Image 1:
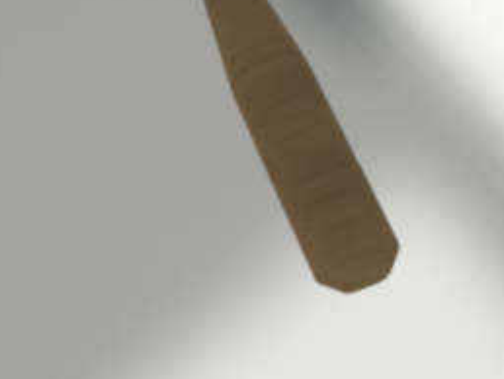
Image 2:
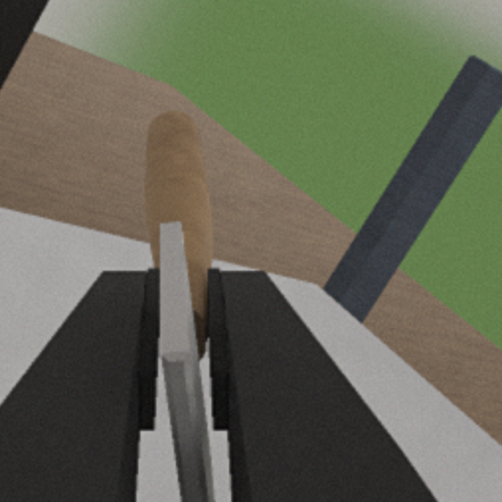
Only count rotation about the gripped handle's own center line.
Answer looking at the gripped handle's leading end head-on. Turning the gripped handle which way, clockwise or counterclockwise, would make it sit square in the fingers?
counterclockwise

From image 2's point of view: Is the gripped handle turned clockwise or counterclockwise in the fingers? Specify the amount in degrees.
7.0° counterclockwise

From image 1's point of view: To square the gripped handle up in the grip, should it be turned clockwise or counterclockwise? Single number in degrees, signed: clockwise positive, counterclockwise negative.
-7.0
